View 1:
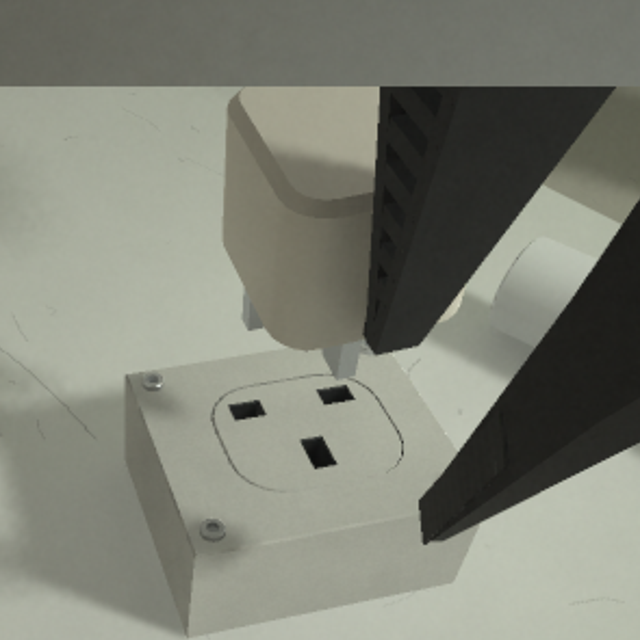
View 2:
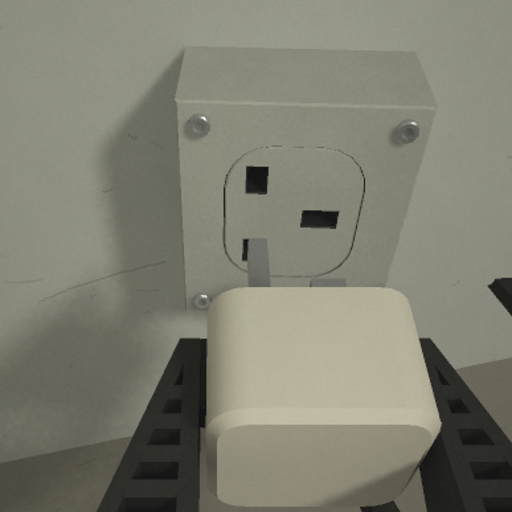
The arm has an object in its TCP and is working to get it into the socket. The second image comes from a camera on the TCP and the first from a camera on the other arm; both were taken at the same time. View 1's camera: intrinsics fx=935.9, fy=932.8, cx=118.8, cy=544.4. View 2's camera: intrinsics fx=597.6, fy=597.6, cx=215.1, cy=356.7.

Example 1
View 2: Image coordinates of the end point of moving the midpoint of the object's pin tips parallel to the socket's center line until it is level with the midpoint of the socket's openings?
(291, 218)
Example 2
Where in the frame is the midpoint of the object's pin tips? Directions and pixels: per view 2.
(294, 282)
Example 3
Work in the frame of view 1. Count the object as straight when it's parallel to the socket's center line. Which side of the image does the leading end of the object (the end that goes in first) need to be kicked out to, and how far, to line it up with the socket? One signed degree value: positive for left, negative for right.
2°
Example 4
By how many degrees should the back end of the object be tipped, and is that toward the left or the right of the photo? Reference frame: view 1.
2°, toward the right.
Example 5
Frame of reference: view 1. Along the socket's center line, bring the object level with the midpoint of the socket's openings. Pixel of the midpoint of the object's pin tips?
(306, 430)
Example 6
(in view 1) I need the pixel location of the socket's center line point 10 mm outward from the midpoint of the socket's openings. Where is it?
(312, 396)
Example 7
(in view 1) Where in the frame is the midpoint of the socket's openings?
(306, 429)
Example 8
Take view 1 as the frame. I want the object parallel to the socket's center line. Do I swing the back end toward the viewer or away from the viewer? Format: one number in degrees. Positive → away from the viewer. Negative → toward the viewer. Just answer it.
5
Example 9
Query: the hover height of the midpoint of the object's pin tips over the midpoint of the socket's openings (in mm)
25.2 mm
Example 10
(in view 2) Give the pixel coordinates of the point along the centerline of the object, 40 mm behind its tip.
(311, 430)
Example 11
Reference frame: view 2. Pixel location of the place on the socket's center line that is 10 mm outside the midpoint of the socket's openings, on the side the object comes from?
(291, 242)
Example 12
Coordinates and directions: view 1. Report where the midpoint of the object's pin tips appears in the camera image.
(324, 342)
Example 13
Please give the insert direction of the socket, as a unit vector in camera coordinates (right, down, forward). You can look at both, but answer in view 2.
[0.05, -0.75, 0.66]
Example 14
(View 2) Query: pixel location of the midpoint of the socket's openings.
(290, 218)
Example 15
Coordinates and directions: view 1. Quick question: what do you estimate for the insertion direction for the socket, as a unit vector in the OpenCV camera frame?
[0.00, 0.63, 0.78]
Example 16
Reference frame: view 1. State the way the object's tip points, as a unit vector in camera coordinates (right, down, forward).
[0.06, 0.58, 0.81]
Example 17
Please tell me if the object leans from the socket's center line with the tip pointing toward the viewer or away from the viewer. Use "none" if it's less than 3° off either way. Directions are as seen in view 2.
toward
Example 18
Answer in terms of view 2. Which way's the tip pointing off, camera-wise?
Toward the camera.
